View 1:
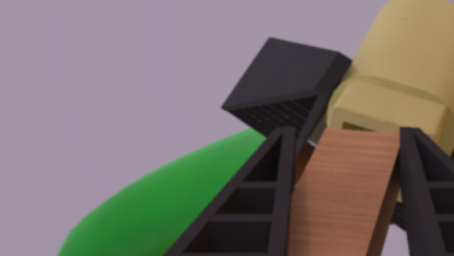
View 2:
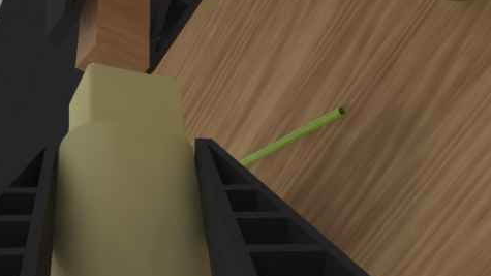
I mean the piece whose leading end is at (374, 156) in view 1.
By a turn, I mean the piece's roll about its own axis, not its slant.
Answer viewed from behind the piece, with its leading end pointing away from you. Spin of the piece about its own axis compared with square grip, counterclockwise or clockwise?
Clockwise
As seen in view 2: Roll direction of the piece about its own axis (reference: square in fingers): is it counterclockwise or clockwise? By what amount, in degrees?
Clockwise, 18°
